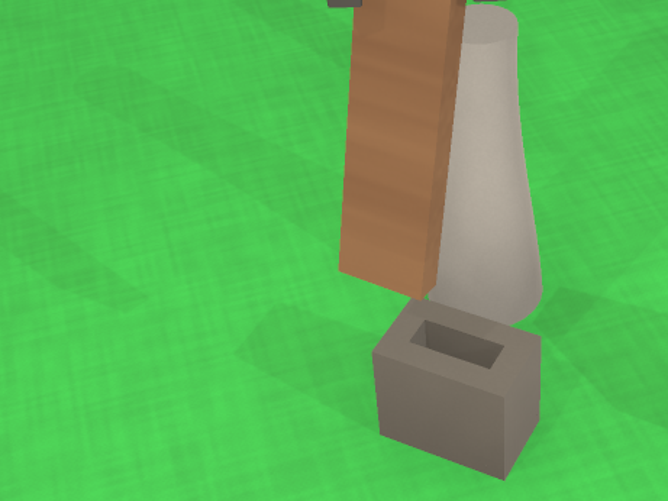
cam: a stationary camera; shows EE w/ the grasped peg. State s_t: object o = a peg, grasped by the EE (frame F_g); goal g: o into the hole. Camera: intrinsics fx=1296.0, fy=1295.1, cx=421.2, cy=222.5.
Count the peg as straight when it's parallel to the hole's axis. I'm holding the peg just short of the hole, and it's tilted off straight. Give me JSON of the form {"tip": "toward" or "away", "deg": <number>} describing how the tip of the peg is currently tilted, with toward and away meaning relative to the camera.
{"tip": "toward", "deg": 9}

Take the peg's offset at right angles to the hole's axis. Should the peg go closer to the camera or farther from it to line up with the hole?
Farther

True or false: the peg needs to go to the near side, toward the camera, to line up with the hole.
False

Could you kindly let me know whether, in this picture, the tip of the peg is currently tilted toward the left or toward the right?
The tip is tilted toward the left.

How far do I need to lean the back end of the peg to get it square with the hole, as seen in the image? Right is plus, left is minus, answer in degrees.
-8°

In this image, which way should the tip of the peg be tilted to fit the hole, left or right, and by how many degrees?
Right, 8 degrees

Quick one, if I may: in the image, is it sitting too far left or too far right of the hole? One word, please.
left

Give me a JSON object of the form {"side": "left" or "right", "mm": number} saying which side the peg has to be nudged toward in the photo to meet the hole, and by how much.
{"side": "right", "mm": 15.1}
